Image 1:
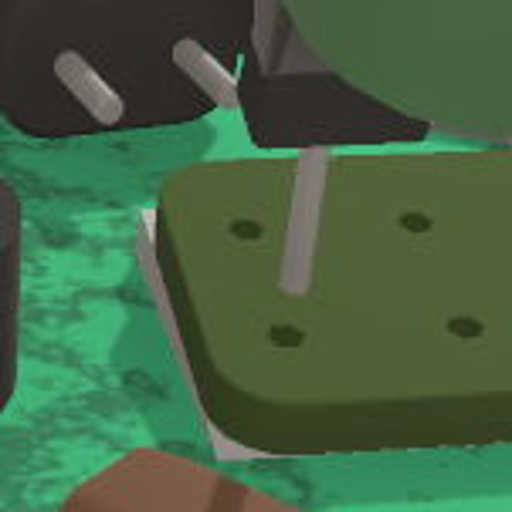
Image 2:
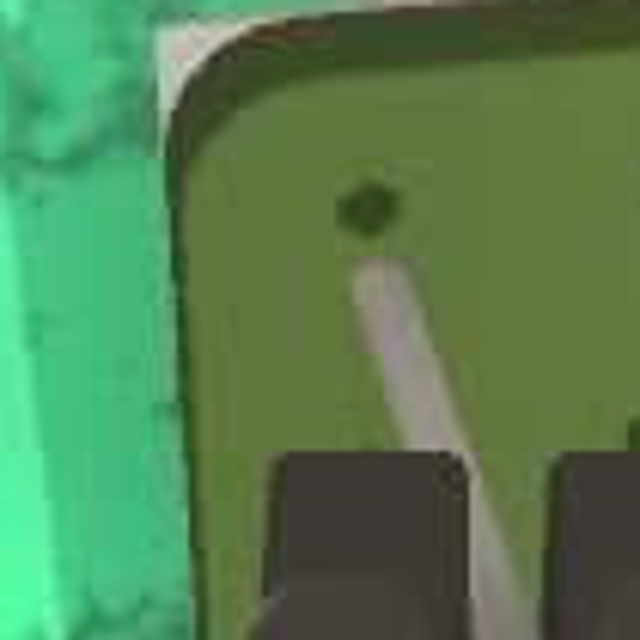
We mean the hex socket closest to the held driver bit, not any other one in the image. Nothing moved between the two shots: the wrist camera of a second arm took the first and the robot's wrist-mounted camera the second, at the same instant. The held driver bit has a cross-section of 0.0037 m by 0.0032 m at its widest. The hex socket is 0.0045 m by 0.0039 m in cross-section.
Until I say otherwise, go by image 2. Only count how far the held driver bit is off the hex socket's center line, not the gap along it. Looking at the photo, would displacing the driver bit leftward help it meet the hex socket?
No
